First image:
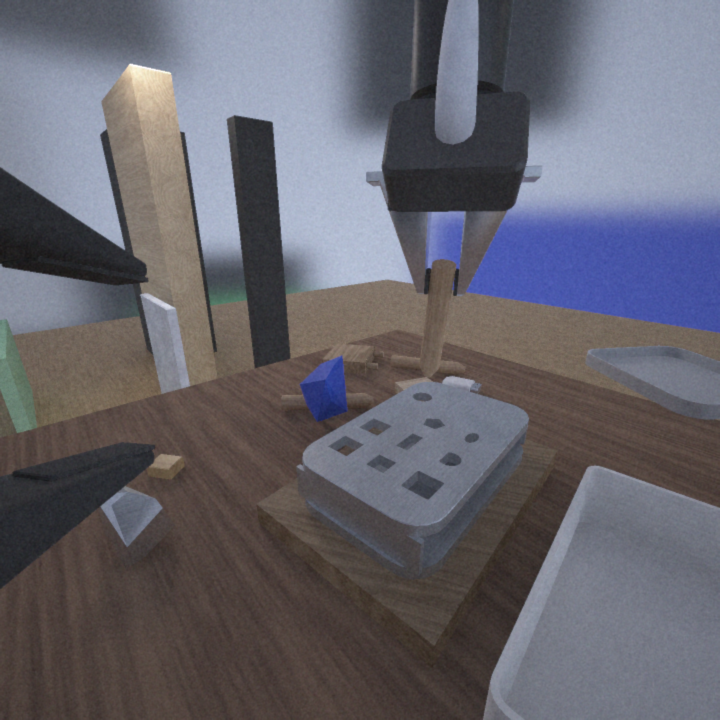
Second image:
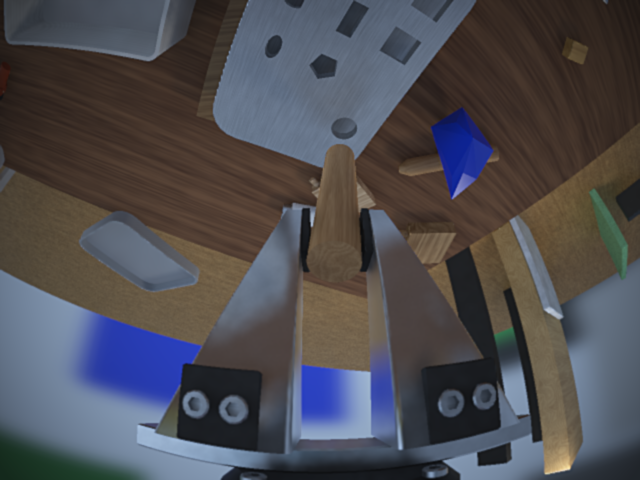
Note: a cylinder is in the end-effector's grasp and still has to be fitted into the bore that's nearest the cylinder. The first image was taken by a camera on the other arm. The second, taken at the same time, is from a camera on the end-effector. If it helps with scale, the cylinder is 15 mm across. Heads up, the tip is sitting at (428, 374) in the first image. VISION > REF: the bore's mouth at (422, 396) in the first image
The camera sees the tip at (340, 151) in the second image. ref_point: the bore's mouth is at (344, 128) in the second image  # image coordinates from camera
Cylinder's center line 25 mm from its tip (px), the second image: (339, 169)
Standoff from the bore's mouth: 17.3 mm

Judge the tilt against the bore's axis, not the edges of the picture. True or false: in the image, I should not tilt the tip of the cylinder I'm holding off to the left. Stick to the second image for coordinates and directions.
False

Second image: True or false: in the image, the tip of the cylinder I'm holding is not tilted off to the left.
True
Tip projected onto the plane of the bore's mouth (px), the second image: (338, 134)

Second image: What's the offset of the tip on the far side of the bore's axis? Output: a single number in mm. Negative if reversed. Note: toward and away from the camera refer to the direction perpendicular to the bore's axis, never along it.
+4.0
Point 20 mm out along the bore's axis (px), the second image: (346, 148)

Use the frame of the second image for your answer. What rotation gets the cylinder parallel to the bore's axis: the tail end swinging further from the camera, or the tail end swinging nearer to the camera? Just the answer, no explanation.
Further

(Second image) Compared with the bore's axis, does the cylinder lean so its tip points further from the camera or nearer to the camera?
Further
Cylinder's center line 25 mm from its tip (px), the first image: (431, 349)
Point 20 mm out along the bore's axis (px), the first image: (423, 373)
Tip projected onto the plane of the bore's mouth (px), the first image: (426, 394)

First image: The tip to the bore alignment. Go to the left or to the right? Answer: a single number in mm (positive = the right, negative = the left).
-3.4
